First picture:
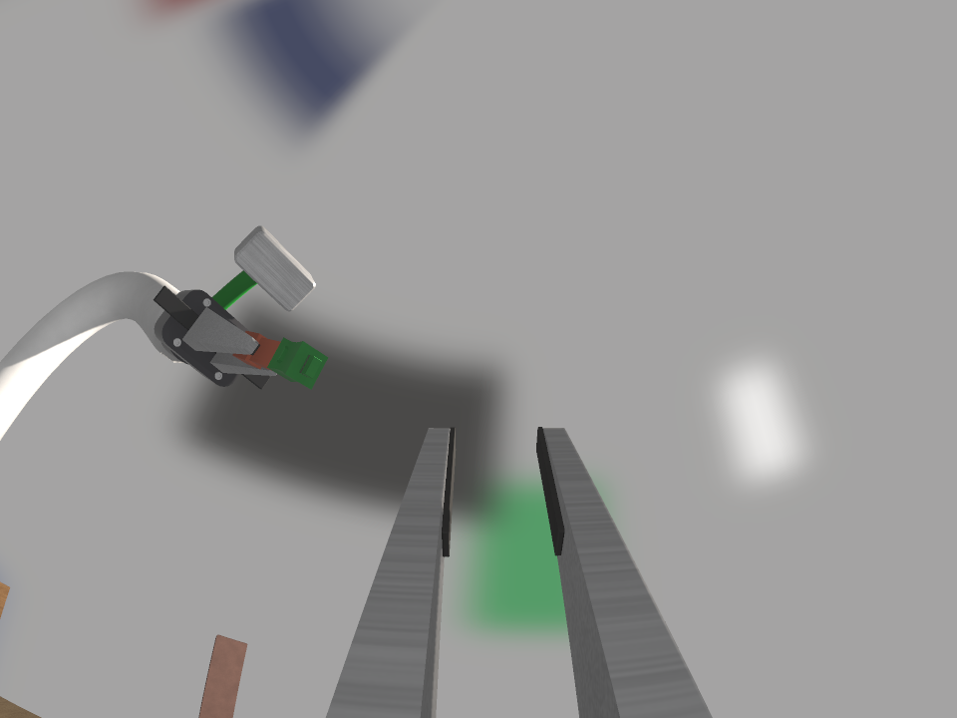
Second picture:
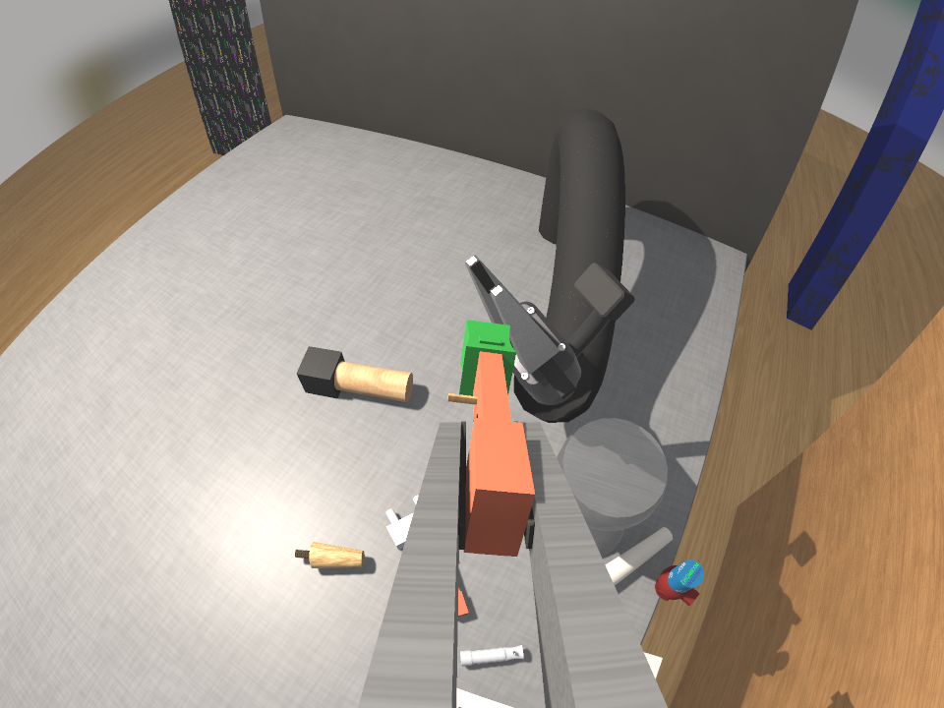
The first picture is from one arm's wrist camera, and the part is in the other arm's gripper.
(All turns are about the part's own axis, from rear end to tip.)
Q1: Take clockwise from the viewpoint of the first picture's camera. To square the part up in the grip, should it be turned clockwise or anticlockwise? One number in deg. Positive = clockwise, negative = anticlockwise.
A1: +8

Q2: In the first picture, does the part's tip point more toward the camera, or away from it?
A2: Toward

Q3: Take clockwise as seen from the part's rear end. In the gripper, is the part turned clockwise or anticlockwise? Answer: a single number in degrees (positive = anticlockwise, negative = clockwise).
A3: -8

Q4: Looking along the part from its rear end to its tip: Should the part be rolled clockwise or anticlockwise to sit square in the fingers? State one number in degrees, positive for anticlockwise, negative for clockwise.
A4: +8
